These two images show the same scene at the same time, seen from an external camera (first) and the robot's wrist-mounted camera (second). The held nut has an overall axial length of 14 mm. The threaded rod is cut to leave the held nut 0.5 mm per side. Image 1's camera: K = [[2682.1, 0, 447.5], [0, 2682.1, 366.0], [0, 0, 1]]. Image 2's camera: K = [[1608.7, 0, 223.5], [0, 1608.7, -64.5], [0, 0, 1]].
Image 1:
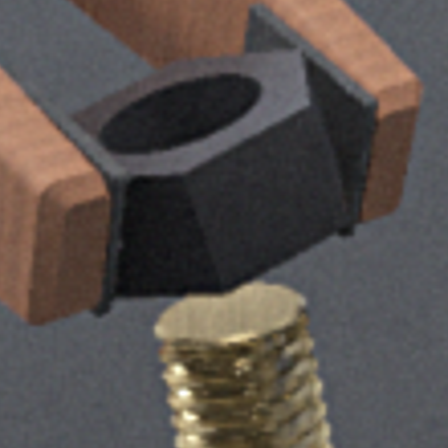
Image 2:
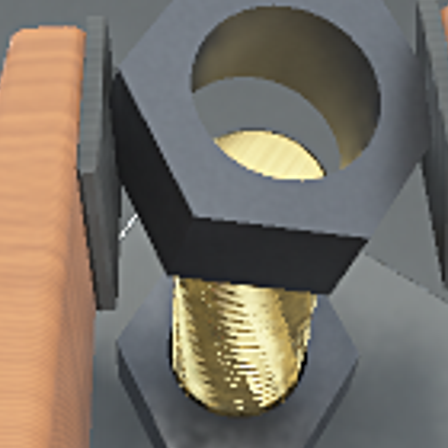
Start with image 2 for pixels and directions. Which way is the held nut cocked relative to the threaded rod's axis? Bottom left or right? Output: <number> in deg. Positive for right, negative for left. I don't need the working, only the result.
-9

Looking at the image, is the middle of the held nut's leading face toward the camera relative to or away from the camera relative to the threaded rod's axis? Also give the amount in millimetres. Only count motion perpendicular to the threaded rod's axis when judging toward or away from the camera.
Away, 0.4 mm

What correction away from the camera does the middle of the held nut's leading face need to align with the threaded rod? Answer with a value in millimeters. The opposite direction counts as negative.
-0.4

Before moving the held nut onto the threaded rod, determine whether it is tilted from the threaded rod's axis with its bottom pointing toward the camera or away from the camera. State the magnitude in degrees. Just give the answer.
Toward, 2°

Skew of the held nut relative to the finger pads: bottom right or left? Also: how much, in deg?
Left, 14°
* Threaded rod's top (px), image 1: (229, 311)
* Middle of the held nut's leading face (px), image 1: (222, 233)
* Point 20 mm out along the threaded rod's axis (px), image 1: (194, 125)
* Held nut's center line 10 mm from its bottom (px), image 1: (191, 145)
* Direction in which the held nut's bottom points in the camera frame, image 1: [0.27, 0.84, 0.47]
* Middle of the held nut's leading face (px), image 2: (253, 157)
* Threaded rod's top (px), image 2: (255, 198)
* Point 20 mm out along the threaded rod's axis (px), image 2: (266, 105)
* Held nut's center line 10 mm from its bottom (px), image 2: (277, 108)
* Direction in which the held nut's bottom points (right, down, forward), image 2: [-0.20, 0.54, 0.82]
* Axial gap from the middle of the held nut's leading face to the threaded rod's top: 8.4 mm
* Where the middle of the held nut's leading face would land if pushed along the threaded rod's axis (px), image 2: (249, 193)
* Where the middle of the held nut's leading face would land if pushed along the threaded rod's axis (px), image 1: (236, 310)

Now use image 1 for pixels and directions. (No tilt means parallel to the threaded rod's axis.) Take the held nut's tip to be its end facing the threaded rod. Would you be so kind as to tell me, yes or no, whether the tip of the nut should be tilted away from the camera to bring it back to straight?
No

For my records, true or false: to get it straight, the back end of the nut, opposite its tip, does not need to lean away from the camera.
False

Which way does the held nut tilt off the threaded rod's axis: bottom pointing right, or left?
Right

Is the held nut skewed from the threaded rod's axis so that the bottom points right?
Yes
